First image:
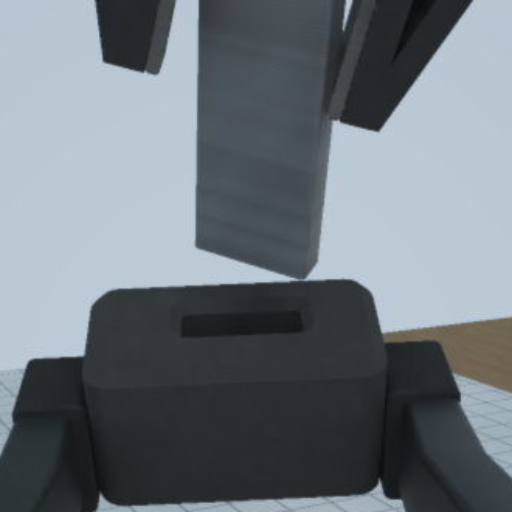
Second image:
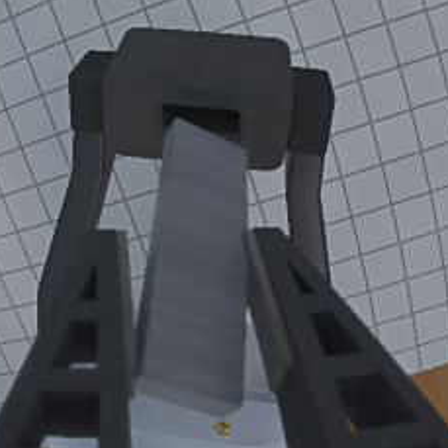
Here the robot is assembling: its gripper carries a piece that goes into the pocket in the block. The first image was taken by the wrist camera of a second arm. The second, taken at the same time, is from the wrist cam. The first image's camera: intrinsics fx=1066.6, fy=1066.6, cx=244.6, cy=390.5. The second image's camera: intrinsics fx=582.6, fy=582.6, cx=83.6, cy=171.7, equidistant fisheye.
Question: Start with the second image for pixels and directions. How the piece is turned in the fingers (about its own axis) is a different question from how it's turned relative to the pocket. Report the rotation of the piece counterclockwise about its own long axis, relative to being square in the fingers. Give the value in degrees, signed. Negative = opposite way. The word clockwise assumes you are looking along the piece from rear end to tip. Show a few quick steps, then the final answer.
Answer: Across its tip, its midline runs from (170, 126) to (241, 159)
Square in the fingers, that would run from (166, 137) to (246, 148)
So it's rolled about 21° clockwise
So: -21
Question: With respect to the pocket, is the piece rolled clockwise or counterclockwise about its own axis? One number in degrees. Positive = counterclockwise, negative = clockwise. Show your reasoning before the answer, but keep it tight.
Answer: Across its tip, its midline runs from (170, 126) to (241, 159)
Matched to the pocket, that would run from (165, 141) to (247, 145)
So it's rolled about 27° clockwise
So: -27
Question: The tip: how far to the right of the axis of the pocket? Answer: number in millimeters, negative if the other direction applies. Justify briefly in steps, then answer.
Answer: Tip at (206, 143), pocket at (199, 122)
Gap along the axis ≈ 8.9 mm
Pushed straight in, it lands at (211, 118)
Its miss has a component of 10.2 px right
Scale that way ≈ 4.79 px/mm
Offset = 10.2 / 4.79 = 2.1 mm
So: 2.1
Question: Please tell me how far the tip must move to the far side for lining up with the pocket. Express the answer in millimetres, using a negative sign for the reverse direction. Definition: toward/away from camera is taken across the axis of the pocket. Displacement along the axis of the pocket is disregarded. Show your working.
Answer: The second image: tip at (206, 143), pocket at (199, 122)
The first image: tip at (256, 254), pocket at (241, 316)
Let g be the gap along the axis, d the offset away from the second image's camera, and s the offset to the right in the second image
s ≈ 2.1 mm
In the second image it looks 3.6 mm out along the axis: 0.57 g + 0.82 d - 0.01 s = 3.6
In the first image it looks 8.2 mm out along the axis: 0.82 g - 0.57 d - 0.06 s = 8.2
Solving: g = 8.9 mm, d = -1.8 mm
So: 1.8
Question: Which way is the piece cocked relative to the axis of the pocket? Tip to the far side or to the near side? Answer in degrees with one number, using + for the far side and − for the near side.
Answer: -3
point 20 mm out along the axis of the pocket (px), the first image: (236, 184)
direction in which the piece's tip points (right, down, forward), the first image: [-0.04, 0.74, 0.67]
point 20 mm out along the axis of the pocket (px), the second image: (187, 184)
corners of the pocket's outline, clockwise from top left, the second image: (160, 107), (240, 114), (238, 138), (160, 130)
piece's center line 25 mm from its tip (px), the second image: (200, 241)
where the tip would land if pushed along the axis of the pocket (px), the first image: (257, 309)
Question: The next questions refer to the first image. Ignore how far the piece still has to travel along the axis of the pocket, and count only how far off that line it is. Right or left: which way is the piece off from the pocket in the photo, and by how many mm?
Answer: Right, 2.3 mm
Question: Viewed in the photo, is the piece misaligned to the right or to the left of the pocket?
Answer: Right
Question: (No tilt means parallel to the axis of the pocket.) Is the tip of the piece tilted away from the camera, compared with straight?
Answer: Yes
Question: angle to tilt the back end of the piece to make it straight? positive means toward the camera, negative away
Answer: -4°
